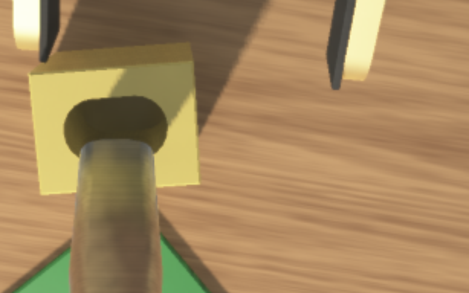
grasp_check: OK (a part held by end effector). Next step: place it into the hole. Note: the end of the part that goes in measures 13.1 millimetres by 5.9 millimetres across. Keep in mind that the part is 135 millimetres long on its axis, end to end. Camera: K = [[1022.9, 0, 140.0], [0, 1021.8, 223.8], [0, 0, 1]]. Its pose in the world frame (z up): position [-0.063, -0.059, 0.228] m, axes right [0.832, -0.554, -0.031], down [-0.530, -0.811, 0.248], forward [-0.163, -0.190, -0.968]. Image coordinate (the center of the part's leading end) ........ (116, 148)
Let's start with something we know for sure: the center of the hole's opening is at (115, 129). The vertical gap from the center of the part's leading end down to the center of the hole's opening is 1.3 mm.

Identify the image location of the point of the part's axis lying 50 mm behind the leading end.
(115, 286)
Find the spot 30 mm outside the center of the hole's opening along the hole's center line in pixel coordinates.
(104, 160)
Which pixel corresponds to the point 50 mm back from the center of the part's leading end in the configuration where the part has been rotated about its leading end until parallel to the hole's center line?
(96, 214)
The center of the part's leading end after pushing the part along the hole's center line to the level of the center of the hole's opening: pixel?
(117, 146)
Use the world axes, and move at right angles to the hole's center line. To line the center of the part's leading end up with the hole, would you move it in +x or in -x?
+x
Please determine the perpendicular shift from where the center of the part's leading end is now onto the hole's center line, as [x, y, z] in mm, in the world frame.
[1.5, 2.8, 0.0]
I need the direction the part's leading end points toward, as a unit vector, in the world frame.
[0.07, 0.20, -0.98]
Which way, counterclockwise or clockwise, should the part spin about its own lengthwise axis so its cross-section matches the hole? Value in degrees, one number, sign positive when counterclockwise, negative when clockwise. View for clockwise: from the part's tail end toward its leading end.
+5
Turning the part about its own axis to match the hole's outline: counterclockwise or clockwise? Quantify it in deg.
Counterclockwise, 5°
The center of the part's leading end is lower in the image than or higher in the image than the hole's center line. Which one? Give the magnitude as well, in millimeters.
Lower, 3.2 mm
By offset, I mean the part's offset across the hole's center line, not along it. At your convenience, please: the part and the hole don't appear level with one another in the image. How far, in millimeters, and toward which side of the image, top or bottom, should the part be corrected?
Toward the top, 3.2 mm
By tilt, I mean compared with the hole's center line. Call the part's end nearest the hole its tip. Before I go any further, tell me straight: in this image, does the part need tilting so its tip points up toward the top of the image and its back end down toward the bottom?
No
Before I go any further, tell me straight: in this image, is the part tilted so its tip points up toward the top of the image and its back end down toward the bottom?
Yes
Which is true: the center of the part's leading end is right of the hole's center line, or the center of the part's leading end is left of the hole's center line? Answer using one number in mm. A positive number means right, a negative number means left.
+0.3
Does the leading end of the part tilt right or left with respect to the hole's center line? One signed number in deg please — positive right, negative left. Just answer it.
-3
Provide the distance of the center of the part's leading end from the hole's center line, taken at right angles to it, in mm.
3.2 mm
